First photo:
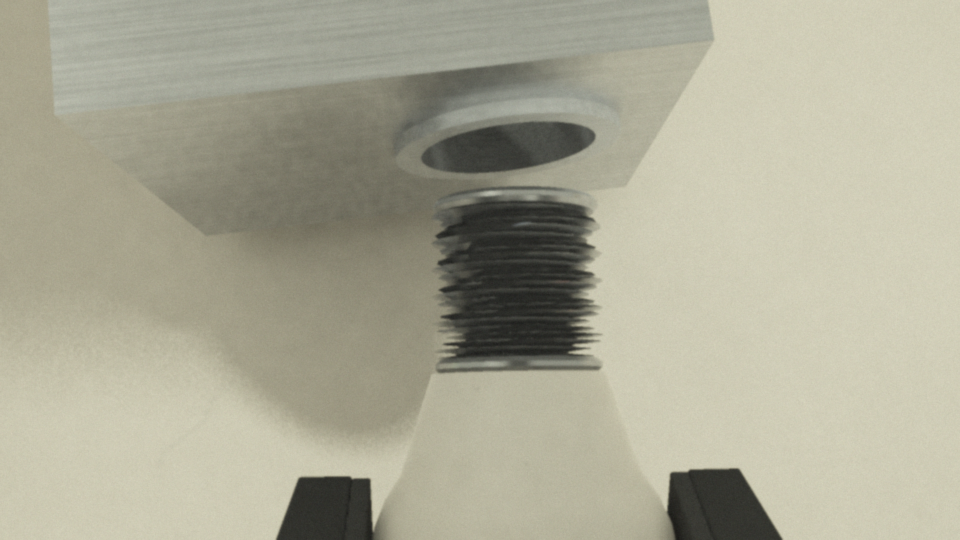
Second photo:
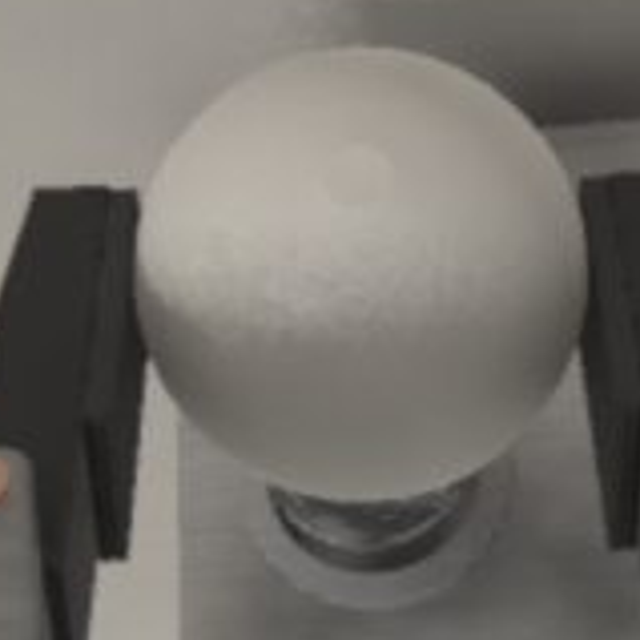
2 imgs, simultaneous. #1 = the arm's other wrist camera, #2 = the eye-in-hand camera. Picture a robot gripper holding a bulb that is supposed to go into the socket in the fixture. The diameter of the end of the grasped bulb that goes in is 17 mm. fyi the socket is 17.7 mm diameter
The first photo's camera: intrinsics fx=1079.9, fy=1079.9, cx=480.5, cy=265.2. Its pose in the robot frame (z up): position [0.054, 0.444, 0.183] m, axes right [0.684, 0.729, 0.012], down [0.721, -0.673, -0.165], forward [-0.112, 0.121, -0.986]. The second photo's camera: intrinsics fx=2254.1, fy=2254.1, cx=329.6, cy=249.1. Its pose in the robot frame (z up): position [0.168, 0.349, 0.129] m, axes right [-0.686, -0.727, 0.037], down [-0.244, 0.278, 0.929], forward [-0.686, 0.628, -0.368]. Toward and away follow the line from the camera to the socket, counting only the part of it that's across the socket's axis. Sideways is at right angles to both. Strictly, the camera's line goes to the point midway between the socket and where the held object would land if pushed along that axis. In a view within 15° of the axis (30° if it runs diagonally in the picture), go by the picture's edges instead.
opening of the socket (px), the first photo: (508, 149)
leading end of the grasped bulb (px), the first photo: (515, 201)
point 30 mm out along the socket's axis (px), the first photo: (547, 450)
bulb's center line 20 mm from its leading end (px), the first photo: (519, 404)
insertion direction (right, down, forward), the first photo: [-0.12, -0.98, 0.16]
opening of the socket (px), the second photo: (372, 467)
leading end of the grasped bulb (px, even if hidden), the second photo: (365, 451)
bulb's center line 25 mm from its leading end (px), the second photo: (362, 334)
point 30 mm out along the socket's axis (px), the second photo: (325, 350)
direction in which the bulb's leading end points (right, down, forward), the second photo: [0.02, 0.41, 0.91]
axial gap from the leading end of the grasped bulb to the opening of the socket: 0.54 cm
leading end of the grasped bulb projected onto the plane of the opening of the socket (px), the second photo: (372, 470)
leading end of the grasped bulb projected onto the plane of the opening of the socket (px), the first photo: (508, 148)

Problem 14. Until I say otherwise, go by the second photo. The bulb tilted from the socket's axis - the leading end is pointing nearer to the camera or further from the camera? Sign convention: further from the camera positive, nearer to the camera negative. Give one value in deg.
0

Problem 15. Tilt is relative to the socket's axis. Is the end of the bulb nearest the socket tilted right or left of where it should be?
left

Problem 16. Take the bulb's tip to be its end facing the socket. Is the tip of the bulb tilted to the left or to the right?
The tip is tilted to the left.
